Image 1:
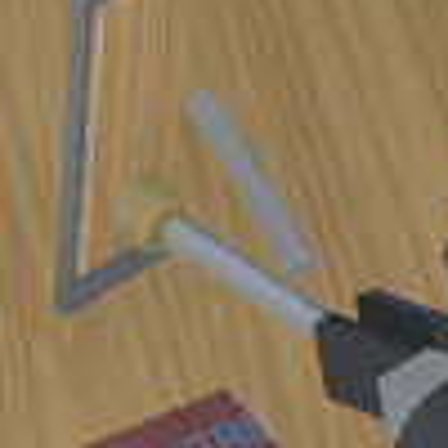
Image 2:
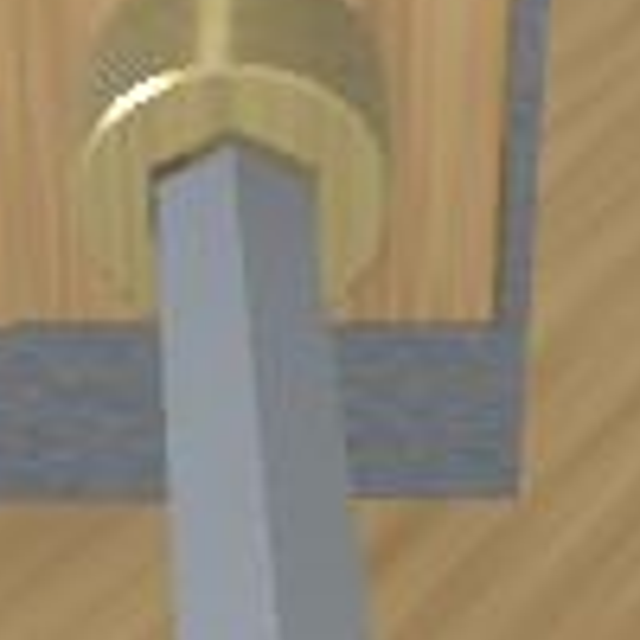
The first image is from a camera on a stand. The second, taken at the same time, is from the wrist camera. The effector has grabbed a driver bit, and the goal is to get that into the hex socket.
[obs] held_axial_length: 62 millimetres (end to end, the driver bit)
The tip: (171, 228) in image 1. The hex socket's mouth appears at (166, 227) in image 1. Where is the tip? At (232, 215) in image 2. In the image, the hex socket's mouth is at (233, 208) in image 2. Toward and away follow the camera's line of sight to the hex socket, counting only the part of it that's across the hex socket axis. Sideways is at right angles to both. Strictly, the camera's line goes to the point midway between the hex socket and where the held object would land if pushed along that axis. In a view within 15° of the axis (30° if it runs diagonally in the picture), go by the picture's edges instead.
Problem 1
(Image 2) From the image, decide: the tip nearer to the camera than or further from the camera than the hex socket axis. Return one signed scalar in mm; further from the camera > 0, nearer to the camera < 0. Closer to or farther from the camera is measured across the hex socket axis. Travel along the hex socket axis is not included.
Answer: -0.7

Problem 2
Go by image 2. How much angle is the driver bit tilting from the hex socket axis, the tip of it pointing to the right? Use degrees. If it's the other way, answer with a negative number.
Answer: -4

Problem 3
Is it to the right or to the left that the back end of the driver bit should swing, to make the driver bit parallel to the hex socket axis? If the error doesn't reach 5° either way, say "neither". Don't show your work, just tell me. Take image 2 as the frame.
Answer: neither

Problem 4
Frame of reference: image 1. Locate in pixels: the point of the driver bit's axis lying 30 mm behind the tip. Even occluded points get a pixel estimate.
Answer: (275, 298)

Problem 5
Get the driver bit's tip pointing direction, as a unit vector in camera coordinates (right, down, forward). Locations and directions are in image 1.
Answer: [-0.71, -0.46, 0.53]

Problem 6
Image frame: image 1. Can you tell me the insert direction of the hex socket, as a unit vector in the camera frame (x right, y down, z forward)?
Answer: [-0.66, -0.49, 0.56]

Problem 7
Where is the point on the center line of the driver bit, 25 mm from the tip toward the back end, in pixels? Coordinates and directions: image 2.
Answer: (266, 583)

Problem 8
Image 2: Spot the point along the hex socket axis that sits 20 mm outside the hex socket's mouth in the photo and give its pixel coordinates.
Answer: (225, 486)

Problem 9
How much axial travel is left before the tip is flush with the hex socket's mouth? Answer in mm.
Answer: 1.7 mm

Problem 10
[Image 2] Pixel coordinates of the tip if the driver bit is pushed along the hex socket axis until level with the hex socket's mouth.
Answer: (232, 194)

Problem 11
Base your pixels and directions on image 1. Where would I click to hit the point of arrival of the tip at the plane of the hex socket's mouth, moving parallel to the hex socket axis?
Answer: (166, 224)
